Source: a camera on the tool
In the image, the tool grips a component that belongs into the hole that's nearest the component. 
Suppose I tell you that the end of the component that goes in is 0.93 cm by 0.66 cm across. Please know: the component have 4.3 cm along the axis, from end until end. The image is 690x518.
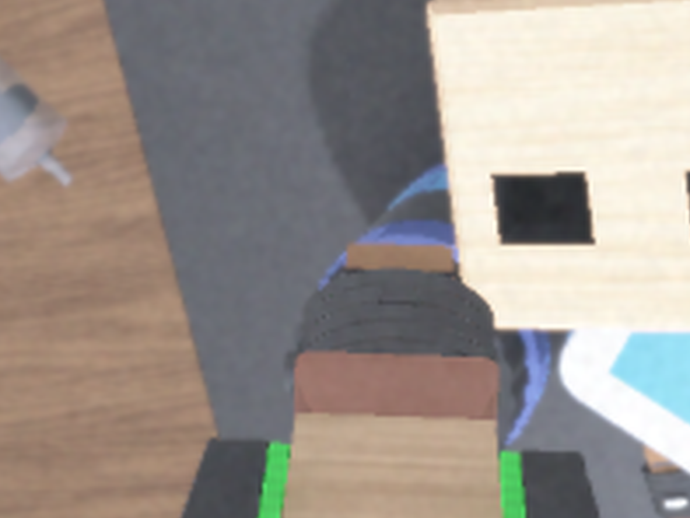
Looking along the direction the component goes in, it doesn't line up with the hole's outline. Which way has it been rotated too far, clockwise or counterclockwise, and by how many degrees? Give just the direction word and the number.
clockwise 11
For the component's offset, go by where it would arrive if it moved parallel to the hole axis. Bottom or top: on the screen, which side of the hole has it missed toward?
top
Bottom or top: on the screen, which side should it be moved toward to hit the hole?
bottom
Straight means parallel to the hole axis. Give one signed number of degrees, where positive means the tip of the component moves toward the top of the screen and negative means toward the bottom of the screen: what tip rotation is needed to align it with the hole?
-8
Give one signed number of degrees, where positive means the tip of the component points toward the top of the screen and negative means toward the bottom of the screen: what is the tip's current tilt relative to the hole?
8
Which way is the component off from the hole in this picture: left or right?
left
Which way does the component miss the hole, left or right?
left
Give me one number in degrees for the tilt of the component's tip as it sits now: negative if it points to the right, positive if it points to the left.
+19°
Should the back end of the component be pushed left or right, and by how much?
Left, 19°
